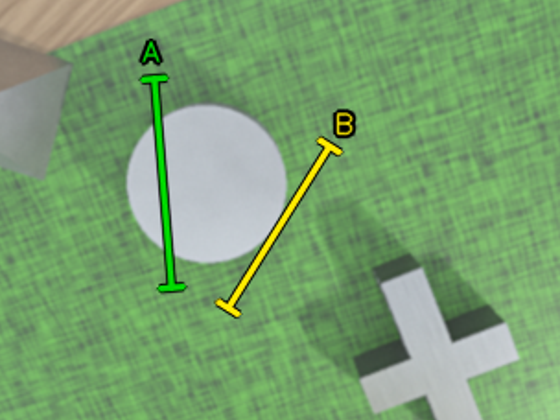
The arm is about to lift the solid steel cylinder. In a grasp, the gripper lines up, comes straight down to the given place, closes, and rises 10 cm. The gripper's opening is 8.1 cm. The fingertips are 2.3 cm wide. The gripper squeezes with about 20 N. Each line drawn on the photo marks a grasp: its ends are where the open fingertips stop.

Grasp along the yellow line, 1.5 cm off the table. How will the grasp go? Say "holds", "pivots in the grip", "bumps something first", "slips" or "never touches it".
slips
